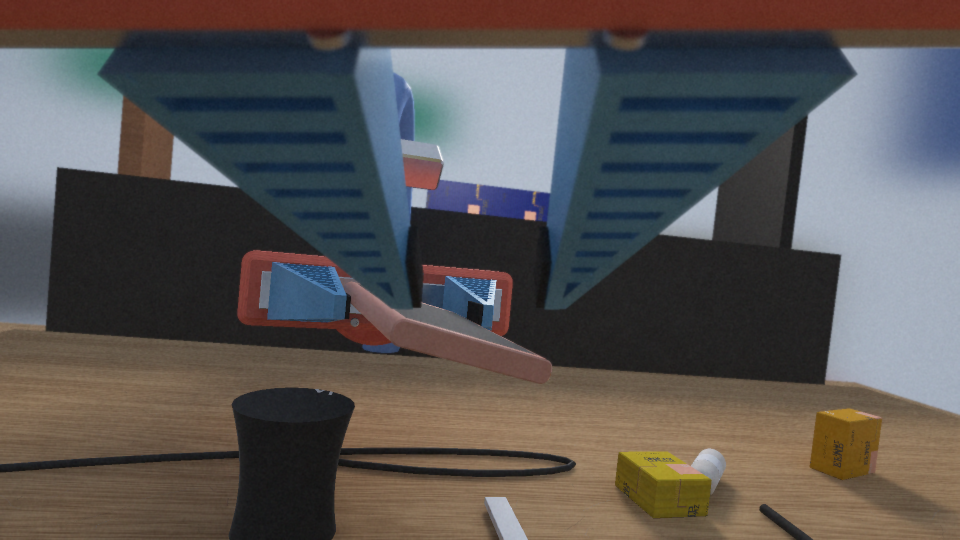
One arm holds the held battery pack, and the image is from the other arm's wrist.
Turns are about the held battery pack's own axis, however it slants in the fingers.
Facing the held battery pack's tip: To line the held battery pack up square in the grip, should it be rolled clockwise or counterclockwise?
counterclockwise
